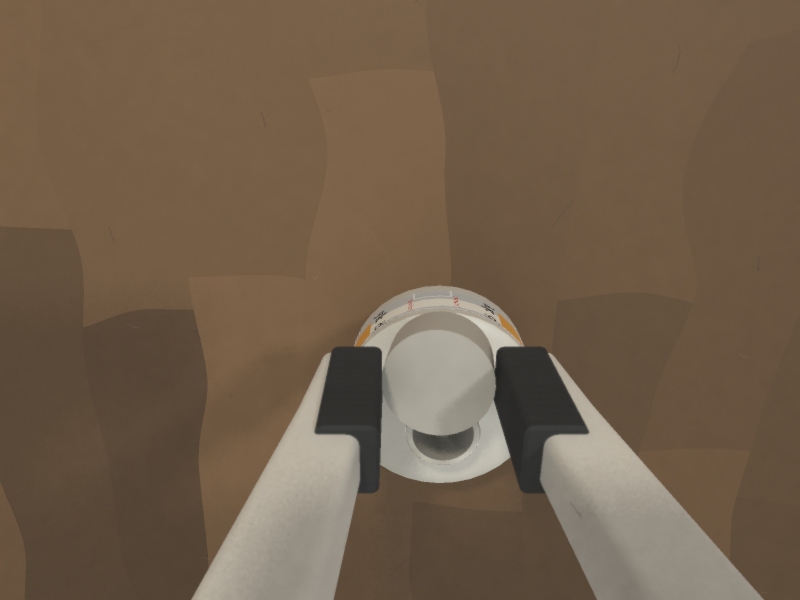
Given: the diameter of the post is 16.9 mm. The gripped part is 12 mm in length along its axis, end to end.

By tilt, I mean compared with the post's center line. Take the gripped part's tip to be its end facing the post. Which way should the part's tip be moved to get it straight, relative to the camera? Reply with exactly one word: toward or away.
toward

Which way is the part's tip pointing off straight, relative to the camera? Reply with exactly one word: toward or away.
away

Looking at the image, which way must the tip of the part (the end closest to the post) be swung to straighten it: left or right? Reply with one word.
left

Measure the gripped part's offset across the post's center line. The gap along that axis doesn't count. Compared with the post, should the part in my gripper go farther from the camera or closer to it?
It should go farther from the camera.

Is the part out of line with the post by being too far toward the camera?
Yes
